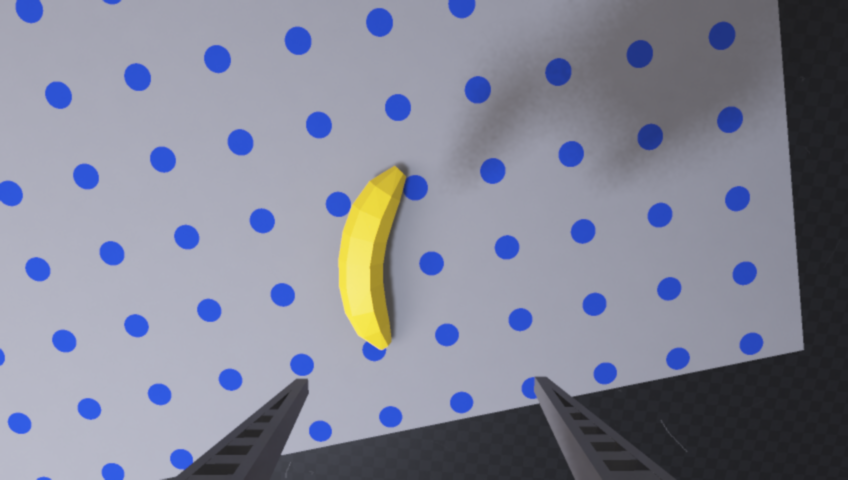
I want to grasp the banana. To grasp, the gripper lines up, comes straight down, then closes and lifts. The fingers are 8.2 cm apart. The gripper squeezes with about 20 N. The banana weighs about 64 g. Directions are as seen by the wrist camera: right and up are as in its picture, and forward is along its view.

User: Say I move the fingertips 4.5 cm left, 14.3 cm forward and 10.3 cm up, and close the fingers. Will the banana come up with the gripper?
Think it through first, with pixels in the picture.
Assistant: Open fingertips: (301, 169) and (416, 168)
Their height above the table: 0.4 cm
Way in: clear.
The fingers overlap it by 0.8 cm from their tips.
They meet a corner or a slope.
That's too steep for friction to hold.
Answer: No.
